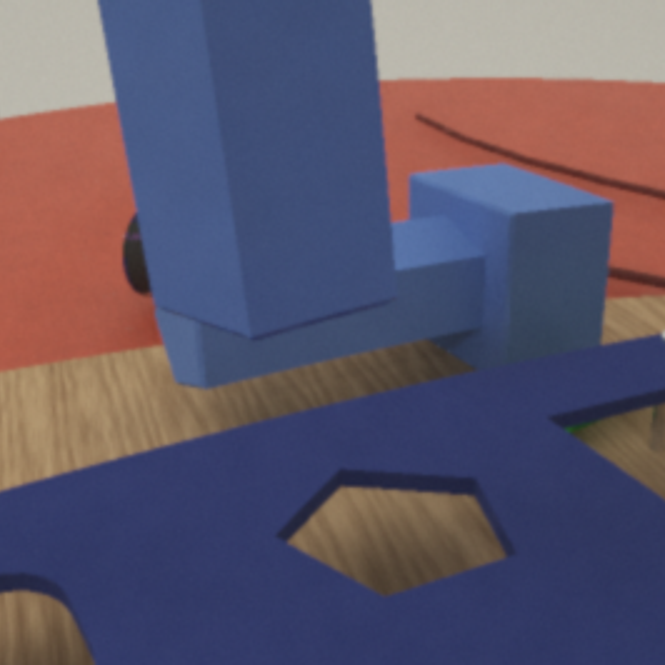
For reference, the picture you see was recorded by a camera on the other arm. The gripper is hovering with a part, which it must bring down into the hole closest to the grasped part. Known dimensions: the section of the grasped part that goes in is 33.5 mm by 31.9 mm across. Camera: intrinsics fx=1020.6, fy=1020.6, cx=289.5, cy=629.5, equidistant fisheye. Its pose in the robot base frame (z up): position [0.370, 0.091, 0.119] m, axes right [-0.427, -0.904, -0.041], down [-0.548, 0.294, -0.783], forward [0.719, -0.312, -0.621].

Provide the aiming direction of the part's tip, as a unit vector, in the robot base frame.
[0.00, -0.08, -1.00]
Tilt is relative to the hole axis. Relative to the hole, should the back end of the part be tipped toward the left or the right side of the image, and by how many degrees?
Toward the right side, 4 degrees
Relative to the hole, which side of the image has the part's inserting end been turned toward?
Right
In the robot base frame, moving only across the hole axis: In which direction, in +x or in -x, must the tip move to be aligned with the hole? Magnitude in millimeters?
-x, 4.6 mm
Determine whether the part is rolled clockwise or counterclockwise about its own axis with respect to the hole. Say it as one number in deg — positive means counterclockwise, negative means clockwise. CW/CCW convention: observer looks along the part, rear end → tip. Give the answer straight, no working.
-1
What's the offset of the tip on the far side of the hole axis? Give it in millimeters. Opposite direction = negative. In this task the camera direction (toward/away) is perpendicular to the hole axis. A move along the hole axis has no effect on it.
-3.6
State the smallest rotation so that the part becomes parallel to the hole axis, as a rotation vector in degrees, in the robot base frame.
[5, 0, 0]
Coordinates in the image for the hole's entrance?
(398, 523)
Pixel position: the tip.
(281, 292)
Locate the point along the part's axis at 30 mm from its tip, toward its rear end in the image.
(253, 82)
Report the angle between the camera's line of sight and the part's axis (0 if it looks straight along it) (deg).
69 degrees
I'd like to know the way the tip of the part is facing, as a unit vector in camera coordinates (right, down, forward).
[0.12, 0.76, 0.64]
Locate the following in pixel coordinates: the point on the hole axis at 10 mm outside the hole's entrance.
(399, 469)
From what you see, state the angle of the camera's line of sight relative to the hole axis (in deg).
58 degrees
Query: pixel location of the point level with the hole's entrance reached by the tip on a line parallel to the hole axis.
(293, 536)
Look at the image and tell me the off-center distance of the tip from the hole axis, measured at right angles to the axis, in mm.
17.3 mm
